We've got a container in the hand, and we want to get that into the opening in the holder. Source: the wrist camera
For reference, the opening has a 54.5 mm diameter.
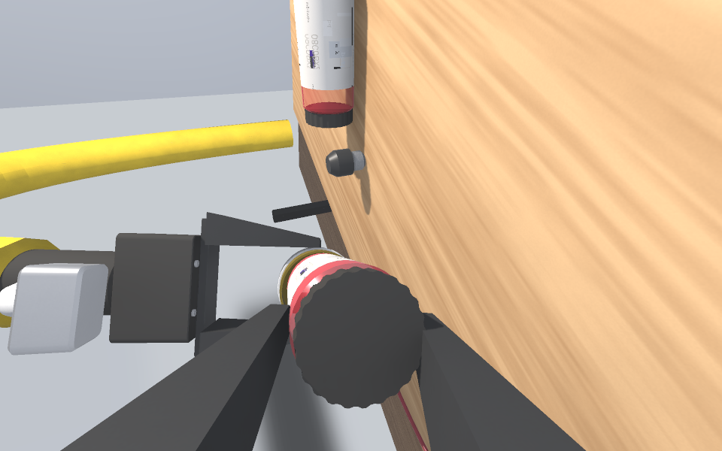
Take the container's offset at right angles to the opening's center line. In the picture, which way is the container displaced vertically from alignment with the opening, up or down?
Up
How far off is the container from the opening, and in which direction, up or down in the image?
3.7 mm up
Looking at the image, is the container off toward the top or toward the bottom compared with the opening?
It's off toward the top of the image.
